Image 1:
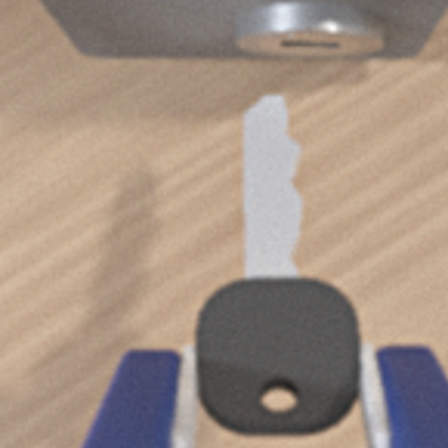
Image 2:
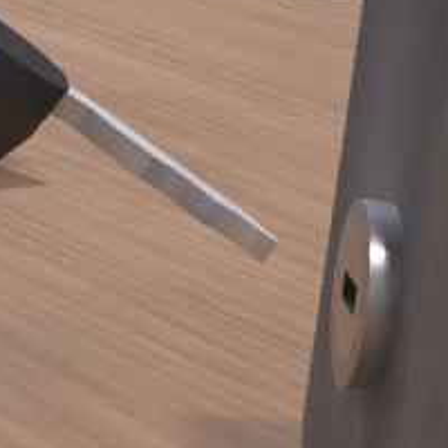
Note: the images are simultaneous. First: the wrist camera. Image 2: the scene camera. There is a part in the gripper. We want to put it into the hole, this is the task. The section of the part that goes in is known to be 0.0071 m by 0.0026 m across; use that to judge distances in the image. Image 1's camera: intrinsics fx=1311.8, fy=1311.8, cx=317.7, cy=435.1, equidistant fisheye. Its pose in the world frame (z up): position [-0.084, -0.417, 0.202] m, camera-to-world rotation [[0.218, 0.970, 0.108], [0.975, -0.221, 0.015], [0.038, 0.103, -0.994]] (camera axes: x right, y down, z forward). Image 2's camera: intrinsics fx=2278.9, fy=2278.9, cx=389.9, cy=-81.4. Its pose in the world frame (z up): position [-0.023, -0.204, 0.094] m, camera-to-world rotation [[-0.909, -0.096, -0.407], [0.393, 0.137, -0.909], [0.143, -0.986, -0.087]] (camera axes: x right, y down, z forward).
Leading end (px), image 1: (273, 102)
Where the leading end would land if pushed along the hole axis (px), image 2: (345, 258)
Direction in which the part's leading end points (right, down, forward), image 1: [-0.03, -0.91, 0.41]
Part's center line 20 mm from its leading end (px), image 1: (275, 237)
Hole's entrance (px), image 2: (349, 292)
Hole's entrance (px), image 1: (310, 44)

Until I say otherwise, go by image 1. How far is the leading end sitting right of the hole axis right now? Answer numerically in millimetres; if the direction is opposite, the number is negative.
-4.5

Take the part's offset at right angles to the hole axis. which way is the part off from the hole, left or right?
left
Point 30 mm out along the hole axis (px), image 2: (44, 263)

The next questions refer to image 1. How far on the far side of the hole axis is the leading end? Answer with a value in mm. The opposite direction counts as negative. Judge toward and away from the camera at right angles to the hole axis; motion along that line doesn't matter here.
-2.4

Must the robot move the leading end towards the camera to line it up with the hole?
No

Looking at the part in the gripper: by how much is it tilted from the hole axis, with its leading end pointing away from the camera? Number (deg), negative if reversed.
30

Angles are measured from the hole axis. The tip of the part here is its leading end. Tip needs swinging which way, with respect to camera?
Toward the camera.
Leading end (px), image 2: (268, 250)
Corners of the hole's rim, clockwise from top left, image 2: (345, 268), (357, 288), (353, 317), (341, 296)

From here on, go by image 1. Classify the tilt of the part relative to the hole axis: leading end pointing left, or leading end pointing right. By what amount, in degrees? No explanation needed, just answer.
Left, 2°

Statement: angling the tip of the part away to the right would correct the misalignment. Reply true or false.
true
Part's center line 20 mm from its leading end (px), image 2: (108, 135)
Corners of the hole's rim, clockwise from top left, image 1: (280, 41), (339, 42), (338, 46), (280, 46)
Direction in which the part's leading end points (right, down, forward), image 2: [0.77, 0.60, 0.23]
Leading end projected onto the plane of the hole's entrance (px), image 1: (273, 40)
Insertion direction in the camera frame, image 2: [0.97, 0.12, 0.19]
